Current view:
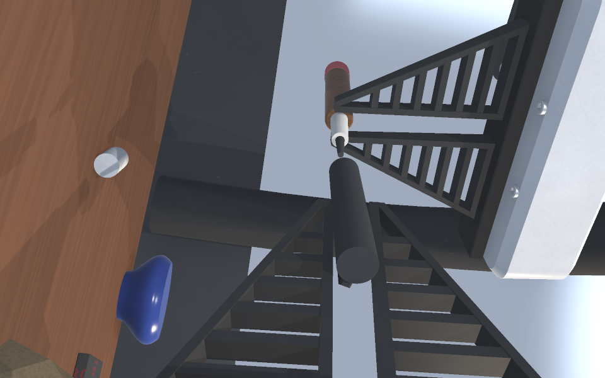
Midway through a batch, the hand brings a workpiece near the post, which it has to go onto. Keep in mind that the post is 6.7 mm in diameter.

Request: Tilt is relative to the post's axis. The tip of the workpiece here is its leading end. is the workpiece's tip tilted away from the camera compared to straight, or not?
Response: yes

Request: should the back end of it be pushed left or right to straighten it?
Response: left

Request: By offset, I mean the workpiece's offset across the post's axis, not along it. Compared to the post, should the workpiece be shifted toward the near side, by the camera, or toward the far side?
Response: Toward the far side, 1.0 mm.

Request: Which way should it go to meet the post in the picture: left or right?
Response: Left

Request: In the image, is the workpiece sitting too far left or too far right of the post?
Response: Right

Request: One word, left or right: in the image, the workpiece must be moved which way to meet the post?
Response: left
